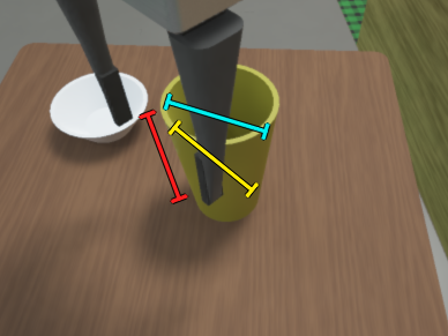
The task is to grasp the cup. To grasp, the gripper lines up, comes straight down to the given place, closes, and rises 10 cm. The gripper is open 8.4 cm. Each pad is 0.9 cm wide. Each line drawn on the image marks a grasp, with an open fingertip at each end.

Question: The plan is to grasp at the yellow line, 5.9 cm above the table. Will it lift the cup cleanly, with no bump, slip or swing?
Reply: Yes
